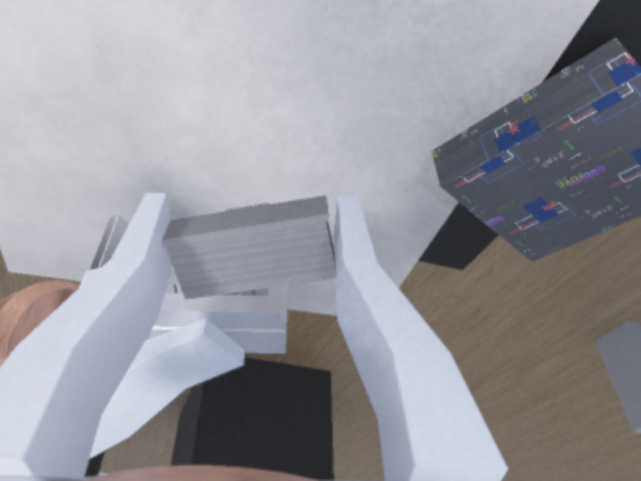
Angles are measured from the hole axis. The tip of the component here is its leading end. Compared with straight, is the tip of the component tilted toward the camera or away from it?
The tip is tilted 17° toward the camera.
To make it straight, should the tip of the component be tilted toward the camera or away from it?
The tip should be tilted 17° away from the camera.
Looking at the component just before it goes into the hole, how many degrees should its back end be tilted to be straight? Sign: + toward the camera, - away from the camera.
+17°
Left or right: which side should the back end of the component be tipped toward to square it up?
Right
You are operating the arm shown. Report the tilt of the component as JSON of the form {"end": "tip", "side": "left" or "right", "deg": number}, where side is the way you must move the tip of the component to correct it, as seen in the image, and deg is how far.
{"end": "tip", "side": "left", "deg": 10}
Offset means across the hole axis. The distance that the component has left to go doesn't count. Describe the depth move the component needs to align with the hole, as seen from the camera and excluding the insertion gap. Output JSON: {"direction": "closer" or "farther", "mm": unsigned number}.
{"direction": "farther", "mm": 15.8}
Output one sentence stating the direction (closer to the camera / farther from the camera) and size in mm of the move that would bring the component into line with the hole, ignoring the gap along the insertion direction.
Move it 15.8 mm farther from the camera.
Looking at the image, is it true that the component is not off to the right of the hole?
No
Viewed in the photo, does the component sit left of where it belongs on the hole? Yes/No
No
